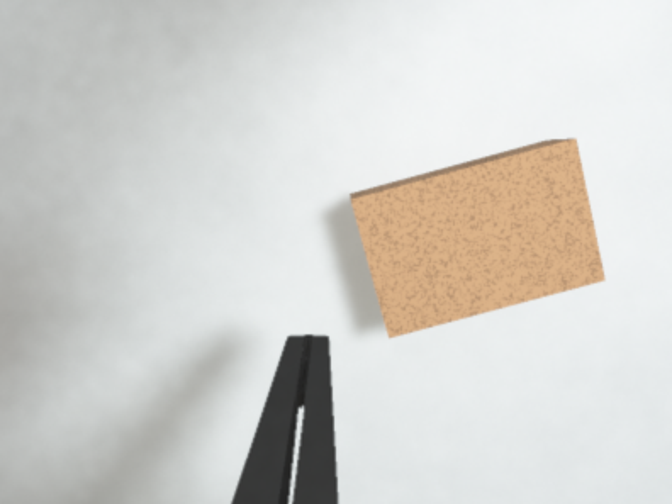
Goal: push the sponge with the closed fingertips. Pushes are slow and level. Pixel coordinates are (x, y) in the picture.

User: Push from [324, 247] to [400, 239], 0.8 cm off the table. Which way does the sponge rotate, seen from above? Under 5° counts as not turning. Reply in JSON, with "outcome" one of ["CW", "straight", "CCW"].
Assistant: {"outcome": "straight"}
